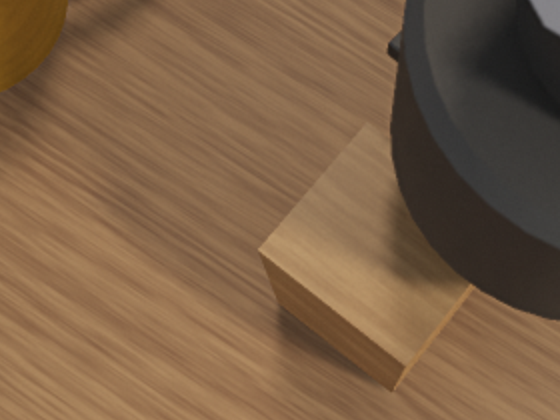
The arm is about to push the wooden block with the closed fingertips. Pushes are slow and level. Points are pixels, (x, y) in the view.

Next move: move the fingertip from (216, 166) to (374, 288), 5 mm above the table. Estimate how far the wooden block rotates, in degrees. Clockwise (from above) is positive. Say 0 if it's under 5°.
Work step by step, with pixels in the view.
In the view, it goes mostly right.
The center of mass is at (380, 271). Projected to the push's height, it's at (377, 291).
The push's line passes through the center of mass.
Pushing right, through the center of mass, slides it with almost no turn.
Answer: 0
